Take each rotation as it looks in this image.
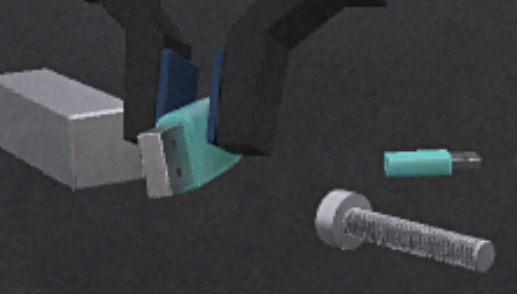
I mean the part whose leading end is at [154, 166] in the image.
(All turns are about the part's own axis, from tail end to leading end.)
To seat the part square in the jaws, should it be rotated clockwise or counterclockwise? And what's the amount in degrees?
Clockwise, 9 degrees

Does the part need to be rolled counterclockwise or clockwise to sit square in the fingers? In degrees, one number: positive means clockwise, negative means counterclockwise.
9
